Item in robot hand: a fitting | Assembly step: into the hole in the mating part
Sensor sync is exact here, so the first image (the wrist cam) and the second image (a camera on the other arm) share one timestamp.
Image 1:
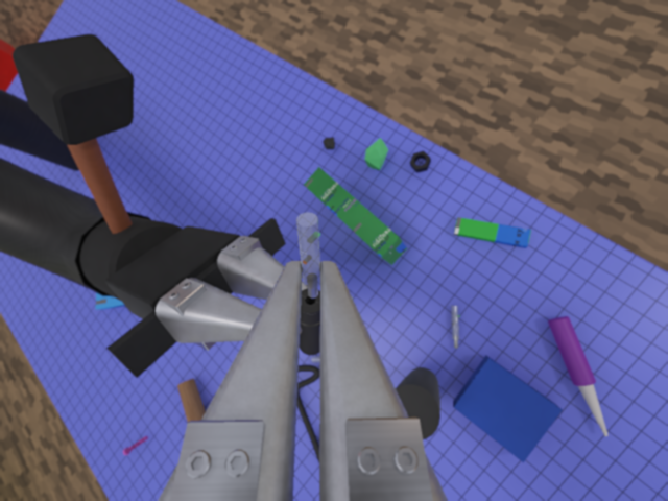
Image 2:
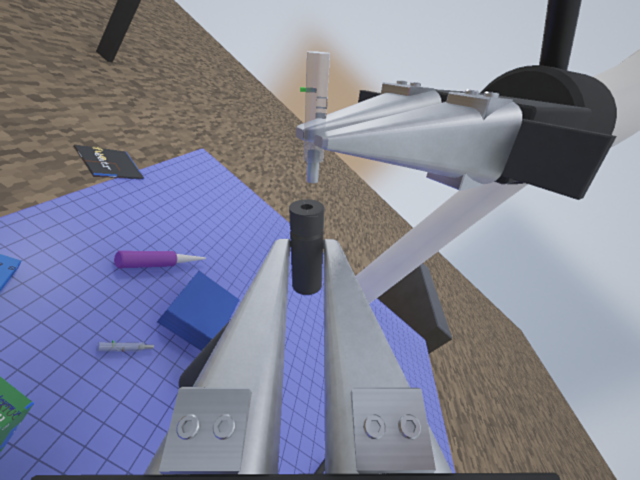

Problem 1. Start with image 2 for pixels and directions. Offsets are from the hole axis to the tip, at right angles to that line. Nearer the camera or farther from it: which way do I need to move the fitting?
Nearer the camera.
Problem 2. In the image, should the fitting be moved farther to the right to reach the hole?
No
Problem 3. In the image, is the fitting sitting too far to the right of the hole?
Yes
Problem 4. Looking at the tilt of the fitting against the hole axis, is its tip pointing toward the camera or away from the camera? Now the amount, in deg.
Away, 1°
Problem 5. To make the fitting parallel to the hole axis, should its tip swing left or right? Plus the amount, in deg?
Right, 2°
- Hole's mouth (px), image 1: (310, 300)
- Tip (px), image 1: (313, 294)
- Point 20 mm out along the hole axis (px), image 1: (309, 269)
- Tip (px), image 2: (312, 181)
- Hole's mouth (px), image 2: (306, 206)
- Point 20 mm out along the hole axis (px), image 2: (306, 153)
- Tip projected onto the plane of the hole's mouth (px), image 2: (312, 203)
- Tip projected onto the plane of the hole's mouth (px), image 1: (313, 306)
